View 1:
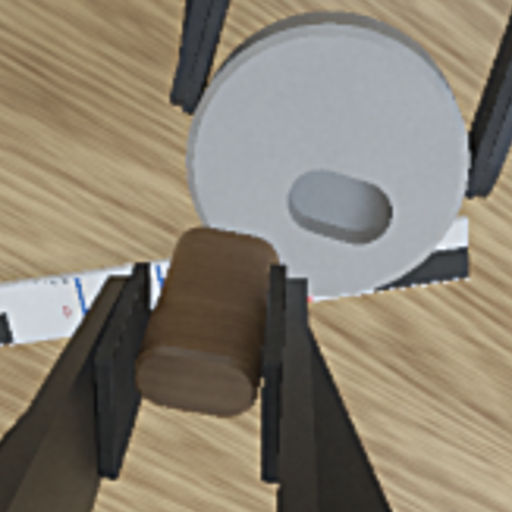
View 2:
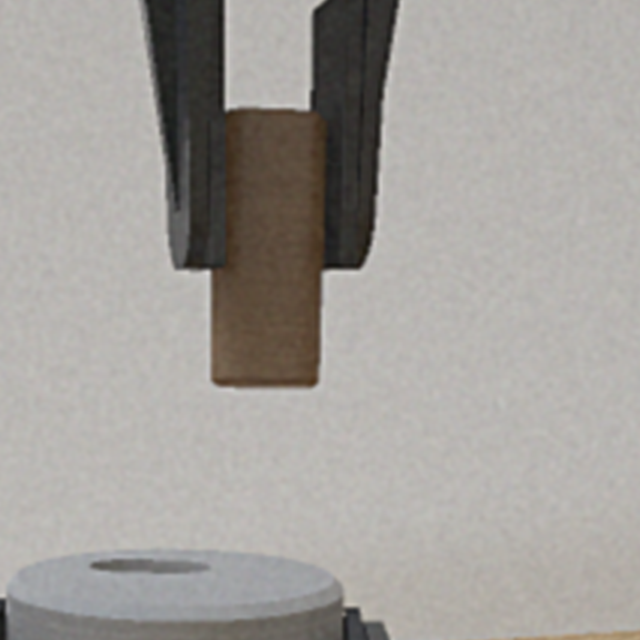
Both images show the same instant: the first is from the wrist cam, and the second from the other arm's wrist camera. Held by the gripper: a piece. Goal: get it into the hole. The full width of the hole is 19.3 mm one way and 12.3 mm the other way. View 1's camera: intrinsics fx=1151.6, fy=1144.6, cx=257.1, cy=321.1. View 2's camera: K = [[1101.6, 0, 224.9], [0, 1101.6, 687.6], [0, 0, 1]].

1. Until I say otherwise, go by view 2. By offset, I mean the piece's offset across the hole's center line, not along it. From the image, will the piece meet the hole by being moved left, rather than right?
Yes
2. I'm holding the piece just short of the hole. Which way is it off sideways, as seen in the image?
Right.
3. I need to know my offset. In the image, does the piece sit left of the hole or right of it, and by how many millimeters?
Right of it, 17.4 mm
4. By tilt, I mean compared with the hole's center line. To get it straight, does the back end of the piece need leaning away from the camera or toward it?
Toward the camera
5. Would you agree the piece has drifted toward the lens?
No
